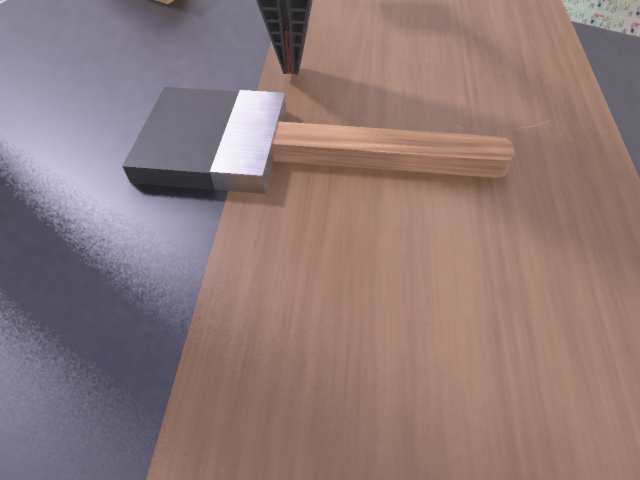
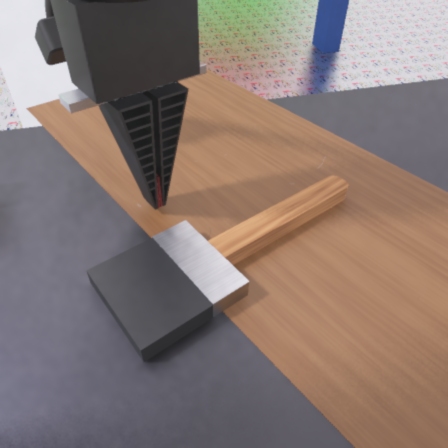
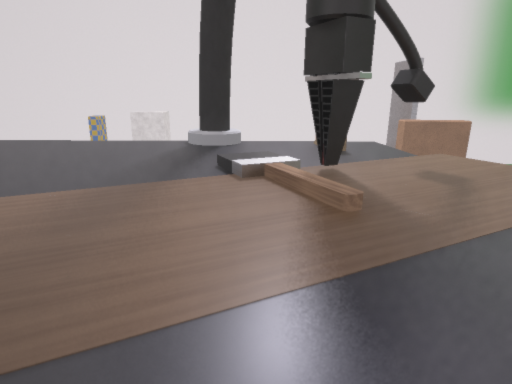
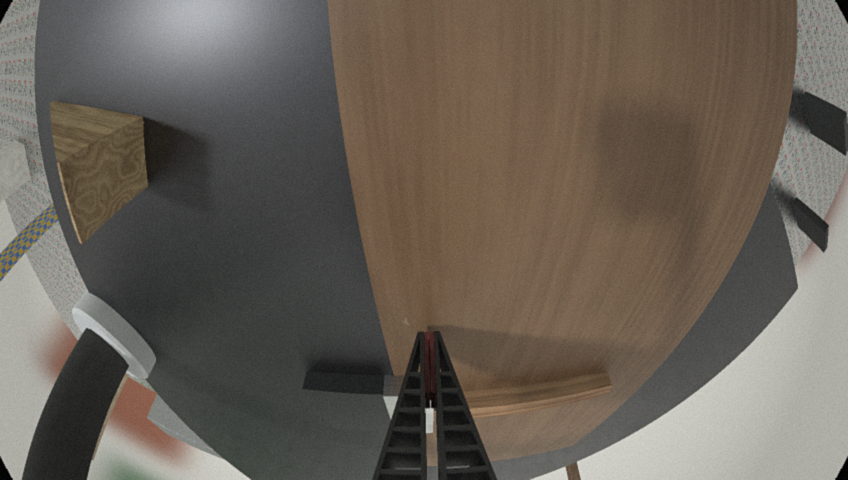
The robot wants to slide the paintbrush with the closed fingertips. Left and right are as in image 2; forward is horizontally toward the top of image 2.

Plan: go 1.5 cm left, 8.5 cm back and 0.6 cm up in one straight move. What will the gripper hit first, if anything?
The paintbrush
